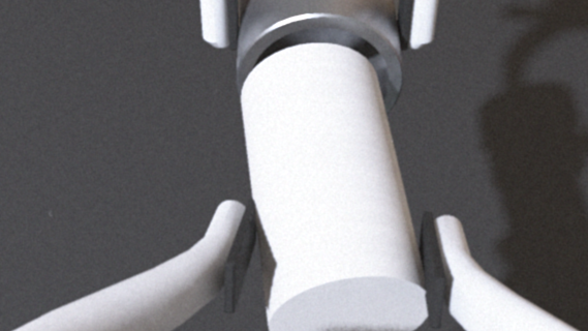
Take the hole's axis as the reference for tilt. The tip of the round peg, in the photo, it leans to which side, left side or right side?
left

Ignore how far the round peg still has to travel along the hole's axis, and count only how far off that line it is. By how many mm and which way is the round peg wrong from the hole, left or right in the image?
2.2 mm left

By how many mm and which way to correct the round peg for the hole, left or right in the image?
2.2 mm right

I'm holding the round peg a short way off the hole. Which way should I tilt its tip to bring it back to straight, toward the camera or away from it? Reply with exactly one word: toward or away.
away
